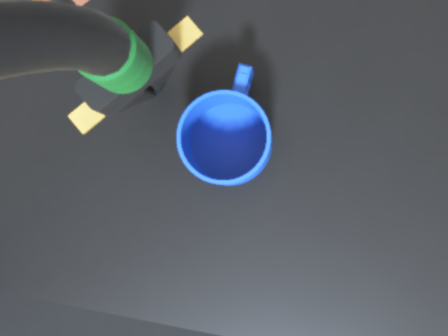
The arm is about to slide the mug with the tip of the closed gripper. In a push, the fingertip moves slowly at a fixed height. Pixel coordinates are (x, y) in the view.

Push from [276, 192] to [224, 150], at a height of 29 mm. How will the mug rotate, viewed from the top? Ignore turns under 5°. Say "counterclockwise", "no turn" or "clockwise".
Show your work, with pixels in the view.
In the view, it goes mostly left.
The center of mass is at [229, 134].
The push's line passes below the center of mass.
Pushing left, below the center of mass, turns it clockwise.
Answer: clockwise
